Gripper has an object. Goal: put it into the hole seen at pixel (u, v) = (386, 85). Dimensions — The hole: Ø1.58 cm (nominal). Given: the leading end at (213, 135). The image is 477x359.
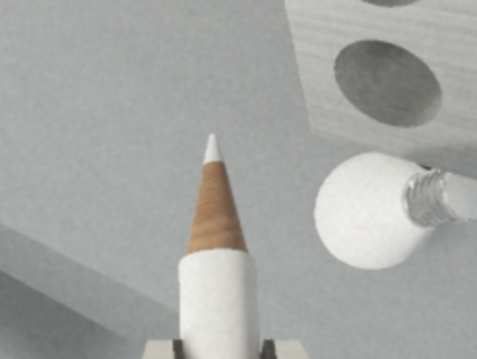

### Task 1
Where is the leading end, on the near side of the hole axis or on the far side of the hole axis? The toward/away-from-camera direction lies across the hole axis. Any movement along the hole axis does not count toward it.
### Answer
Far side
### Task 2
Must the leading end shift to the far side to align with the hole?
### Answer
No
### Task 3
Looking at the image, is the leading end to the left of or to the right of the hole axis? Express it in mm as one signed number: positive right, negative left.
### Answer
-18
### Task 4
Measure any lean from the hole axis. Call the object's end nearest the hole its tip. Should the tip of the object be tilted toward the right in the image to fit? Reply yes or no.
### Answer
yes
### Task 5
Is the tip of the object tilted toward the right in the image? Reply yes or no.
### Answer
no
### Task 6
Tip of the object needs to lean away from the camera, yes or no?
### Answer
No
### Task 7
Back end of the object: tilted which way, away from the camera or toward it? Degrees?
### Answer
Toward the camera, 7°
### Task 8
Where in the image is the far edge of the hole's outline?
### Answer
(361, 112)
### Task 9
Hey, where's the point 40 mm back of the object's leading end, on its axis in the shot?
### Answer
(220, 345)
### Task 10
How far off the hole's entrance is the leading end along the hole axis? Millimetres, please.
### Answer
2 mm
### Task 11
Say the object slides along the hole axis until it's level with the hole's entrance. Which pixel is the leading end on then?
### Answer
(218, 128)
